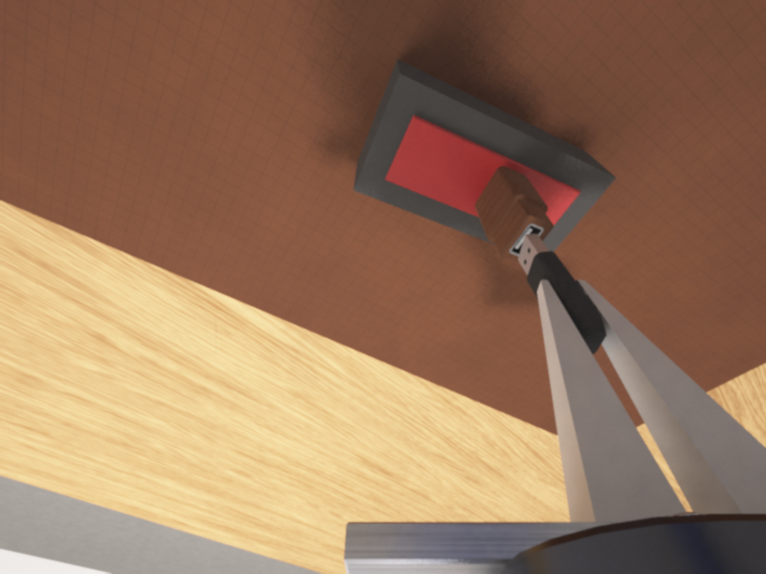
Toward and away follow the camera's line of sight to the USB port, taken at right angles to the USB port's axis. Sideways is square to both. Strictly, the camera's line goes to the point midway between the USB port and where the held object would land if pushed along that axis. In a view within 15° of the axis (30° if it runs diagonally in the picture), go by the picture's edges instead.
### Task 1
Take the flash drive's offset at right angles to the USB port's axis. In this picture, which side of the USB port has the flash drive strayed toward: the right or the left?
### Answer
It has strayed toward the left.

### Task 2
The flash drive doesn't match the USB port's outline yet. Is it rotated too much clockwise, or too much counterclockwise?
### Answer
It's rotated too much counterclockwise.

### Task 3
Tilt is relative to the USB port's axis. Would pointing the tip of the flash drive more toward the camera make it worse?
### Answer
Yes

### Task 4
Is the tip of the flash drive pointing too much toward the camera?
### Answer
Yes

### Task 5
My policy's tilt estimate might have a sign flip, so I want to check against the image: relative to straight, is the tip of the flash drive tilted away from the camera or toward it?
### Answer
The tip is tilted toward the camera.

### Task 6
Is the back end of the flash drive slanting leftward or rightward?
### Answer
It slants rightward.

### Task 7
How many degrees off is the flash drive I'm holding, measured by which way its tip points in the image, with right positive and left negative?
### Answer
-4°
